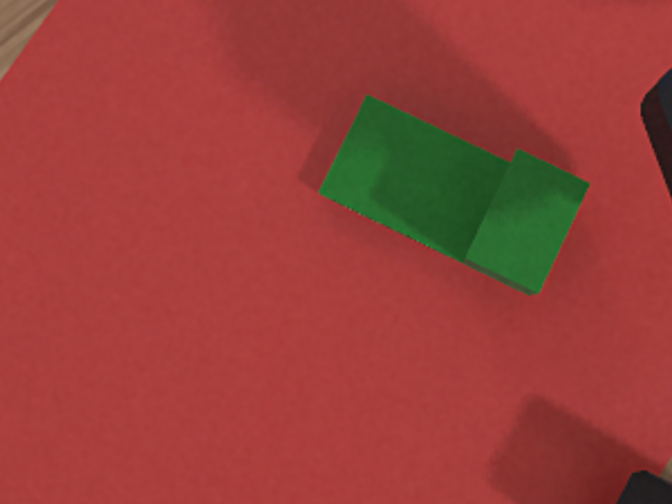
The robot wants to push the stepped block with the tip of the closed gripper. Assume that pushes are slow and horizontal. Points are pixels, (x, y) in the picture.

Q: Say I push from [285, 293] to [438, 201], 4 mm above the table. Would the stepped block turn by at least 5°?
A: Yes.
